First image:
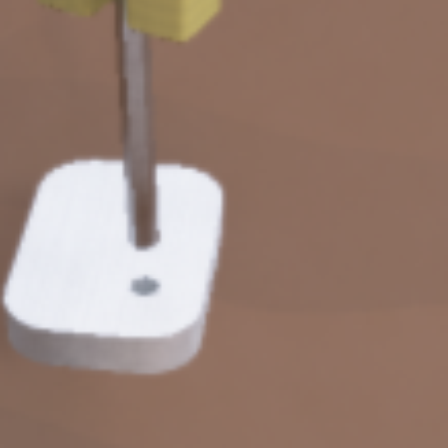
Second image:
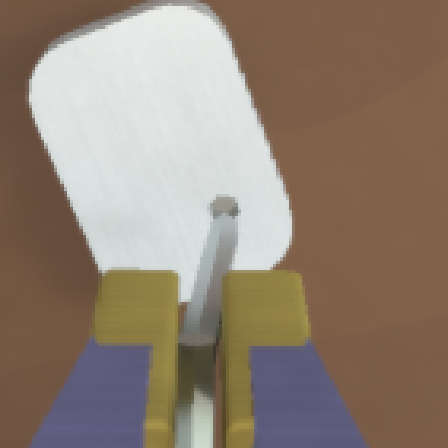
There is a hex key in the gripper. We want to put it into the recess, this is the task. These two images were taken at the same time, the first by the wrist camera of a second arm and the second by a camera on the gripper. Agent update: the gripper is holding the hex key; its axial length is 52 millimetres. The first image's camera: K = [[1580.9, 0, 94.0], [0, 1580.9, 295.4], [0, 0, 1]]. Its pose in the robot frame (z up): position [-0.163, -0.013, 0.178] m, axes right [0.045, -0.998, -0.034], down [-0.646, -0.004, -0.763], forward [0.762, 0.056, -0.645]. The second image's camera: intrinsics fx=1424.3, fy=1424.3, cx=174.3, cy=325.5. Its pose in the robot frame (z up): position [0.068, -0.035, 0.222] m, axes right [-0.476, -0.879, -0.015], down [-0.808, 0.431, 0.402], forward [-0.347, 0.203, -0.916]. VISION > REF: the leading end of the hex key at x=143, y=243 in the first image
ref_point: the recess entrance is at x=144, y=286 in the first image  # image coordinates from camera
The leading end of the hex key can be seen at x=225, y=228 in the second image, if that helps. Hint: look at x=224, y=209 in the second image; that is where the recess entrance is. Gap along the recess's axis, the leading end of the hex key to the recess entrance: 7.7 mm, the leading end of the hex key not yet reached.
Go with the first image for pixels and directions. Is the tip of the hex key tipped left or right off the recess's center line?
Right

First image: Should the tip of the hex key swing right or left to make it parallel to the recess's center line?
Left

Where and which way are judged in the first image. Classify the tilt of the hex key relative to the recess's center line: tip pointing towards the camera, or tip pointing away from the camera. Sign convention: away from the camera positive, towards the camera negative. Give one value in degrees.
-6.1

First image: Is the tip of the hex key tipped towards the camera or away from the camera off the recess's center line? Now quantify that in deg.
Towards, 6.1 degrees

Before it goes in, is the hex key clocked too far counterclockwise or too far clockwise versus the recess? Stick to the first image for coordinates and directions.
clockwise
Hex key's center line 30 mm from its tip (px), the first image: x=133, y=45
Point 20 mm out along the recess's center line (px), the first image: x=142, y=171
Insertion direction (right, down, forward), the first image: [0.03, 0.76, 0.64]
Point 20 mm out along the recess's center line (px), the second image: x=226, y=261
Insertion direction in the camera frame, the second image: [0.01, -0.40, 0.92]
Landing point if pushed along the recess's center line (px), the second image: x=224, y=209
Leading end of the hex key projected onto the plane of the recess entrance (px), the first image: x=144, y=286

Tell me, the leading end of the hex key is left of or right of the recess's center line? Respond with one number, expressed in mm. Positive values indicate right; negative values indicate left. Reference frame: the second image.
0.0
